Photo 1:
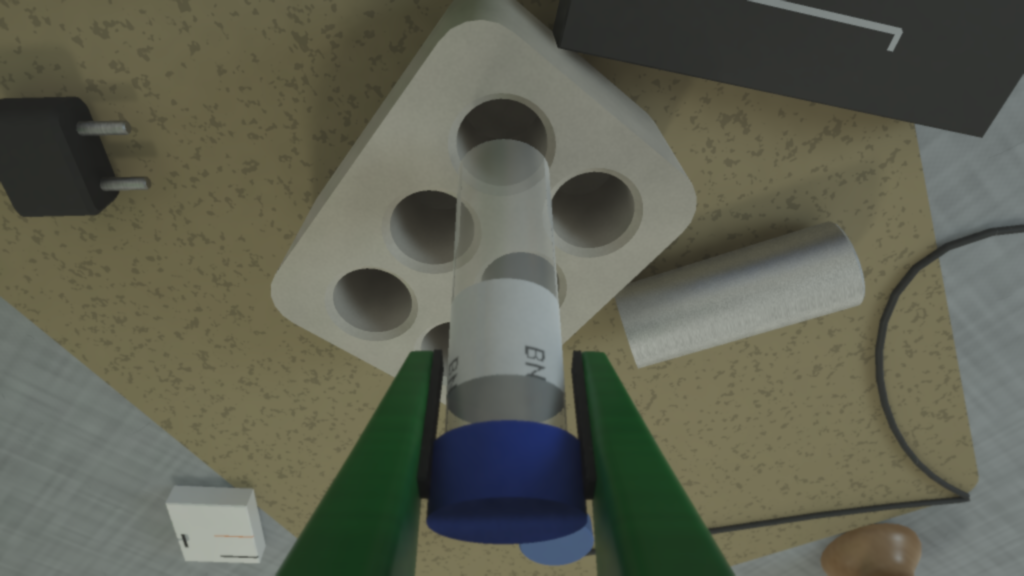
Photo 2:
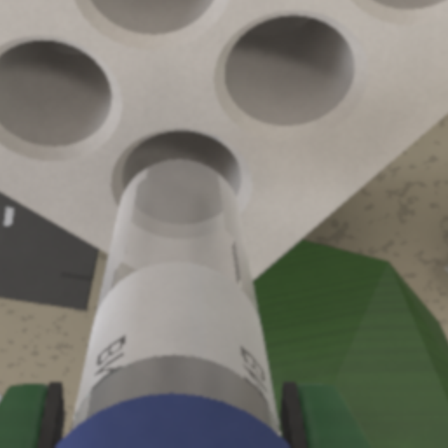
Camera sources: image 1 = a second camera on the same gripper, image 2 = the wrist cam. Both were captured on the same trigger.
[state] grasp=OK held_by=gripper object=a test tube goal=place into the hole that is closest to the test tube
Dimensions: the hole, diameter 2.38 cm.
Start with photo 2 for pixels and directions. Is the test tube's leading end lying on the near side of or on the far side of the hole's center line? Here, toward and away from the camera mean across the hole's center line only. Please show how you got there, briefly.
Photo 2: tip at x=179, y=216, hole at x=181, y=185
Photo 1: tip at x=503, y=171, hole at x=502, y=147
Let g be the gap along the axis, d the offset away from photo 2's camera, and s the offset to the right in photo 2
s ≈ -0.4 mm
In photo 2 it looks 5.4 mm out along the axis: 0.64 g + 0.77 d = 5.4
In photo 1 it looks 5.9 mm out along the axis: 0.37 g - 0.93 d - 0.02 s = 5.9
Solving: g = 10.9 mm, d = -2.0 mm
=> near side
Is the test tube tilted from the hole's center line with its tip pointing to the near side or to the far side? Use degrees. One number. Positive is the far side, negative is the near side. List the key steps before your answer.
If it were straight, the test tube would be seen about 42° from end-on
It's seen about 23° from end-on
Its back end leans 42 - 23 = 19° to the near side, so its tip points to the far side
=> +19
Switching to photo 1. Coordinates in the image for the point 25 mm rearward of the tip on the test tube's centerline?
x=504, y=250
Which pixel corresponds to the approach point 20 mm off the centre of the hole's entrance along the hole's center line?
x=502, y=179
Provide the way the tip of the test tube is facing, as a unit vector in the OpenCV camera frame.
[-0.01, -0.80, 0.60]
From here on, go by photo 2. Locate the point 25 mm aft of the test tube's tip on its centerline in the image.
x=177, y=282
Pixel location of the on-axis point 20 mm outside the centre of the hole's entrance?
x=180, y=261
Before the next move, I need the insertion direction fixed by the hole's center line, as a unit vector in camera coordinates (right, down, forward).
[0.02, -0.48, 0.88]
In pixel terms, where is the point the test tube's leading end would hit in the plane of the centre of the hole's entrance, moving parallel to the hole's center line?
x=179, y=177
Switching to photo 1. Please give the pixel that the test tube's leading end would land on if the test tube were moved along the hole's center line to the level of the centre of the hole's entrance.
x=503, y=154
